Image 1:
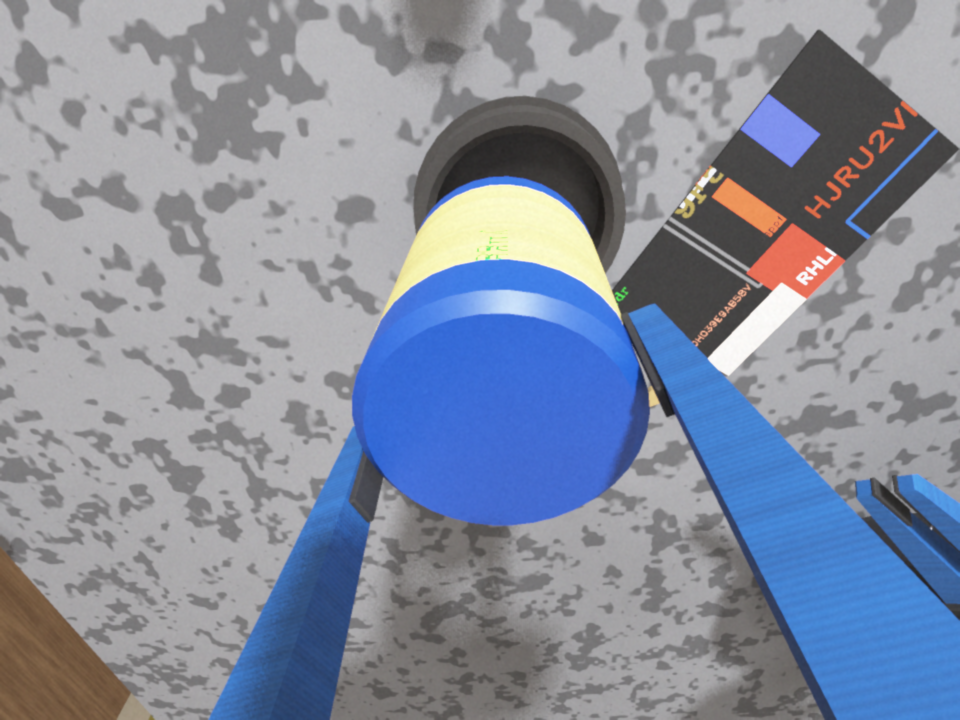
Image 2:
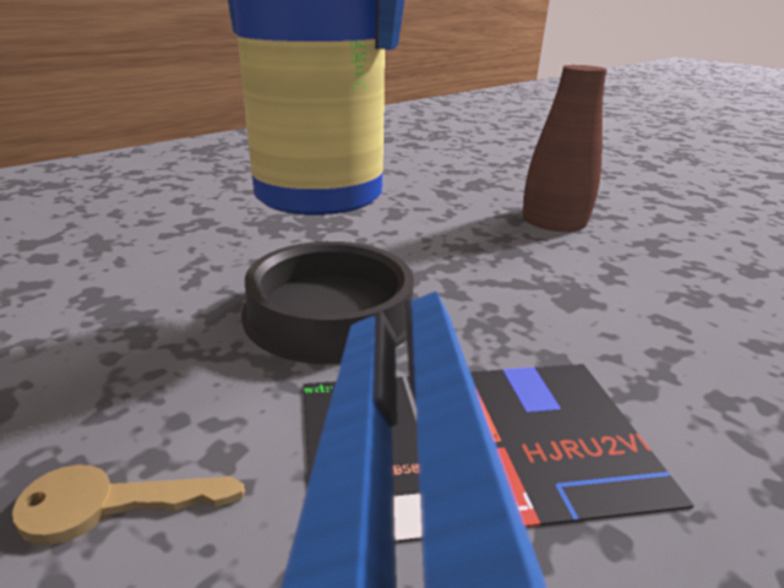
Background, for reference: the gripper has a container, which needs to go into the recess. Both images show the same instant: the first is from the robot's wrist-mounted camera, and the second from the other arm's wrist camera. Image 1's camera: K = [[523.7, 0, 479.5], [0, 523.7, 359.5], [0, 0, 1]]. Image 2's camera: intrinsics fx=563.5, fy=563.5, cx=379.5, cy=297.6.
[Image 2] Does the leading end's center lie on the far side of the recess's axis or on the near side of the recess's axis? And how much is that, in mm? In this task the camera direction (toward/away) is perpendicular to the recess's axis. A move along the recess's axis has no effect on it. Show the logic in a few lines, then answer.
Image 2: leading end at (318, 195), recess at (330, 275)
Image 1: leading end at (502, 266), recess at (519, 226)
Let g be the gap along the axis, d the offset away from image 2's camera, and s the offset to the right in image 2
s ≈ -3.3 mm
In image 2 it looks 25.4 mm out along the axis: 0.89 g + 0.46 d = 25.4
In image 1 it looks 8.0 mm out along the axis: 0.31 g - 0.66 d - 0.69 s = 8.0
Solving: g = 26.6 mm, d = 3.8 mm
So: Far side, 3.8 mm

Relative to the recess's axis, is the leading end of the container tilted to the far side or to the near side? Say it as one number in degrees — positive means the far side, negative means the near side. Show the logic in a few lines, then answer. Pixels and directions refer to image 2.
If it were straight, the container would be seen about 71° from end-on
It's seen about 71° from end-on
Its tail end leans 71 - 71 = 0°
So: 0

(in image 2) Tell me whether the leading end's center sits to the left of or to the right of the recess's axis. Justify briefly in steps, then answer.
Leading end at (318, 195), recess at (330, 275)
Gap along the axis ≈ 26.7 mm
Pushed straight in, it lands at (320, 270)
Its miss has a component of 9.7 px left
Scale that way ≈ 2.97 px/mm
Offset = 9.7 / 2.97 = 3.3 mm
So: Left
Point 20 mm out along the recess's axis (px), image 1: (523, 253)
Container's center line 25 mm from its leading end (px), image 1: (501, 318)
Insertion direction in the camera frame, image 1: [0.02, -0.53, 0.85]
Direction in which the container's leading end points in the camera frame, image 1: [0.04, -0.54, 0.84]
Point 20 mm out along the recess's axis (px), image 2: (329, 219)
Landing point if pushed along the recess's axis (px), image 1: (500, 228)
